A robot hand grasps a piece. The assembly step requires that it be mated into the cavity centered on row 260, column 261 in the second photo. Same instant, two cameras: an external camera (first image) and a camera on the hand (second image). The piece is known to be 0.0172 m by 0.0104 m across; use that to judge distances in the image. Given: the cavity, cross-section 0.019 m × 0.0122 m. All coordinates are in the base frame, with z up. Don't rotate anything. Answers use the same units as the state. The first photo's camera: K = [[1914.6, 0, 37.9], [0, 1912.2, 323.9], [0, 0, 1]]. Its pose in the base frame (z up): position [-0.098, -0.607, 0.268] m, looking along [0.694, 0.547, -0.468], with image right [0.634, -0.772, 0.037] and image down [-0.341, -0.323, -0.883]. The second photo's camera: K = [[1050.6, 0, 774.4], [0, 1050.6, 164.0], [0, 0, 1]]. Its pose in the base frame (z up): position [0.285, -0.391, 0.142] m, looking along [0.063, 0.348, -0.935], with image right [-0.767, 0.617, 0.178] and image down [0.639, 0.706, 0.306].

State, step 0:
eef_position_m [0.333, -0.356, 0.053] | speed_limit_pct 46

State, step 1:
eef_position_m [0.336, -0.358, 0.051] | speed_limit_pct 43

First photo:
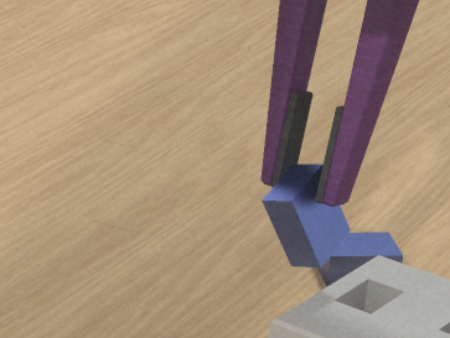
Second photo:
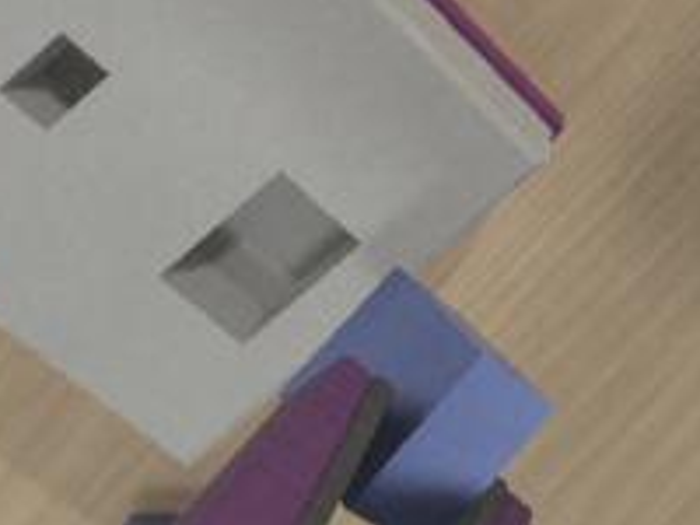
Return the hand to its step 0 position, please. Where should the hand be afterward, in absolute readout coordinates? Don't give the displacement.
[0.333, -0.356, 0.053]
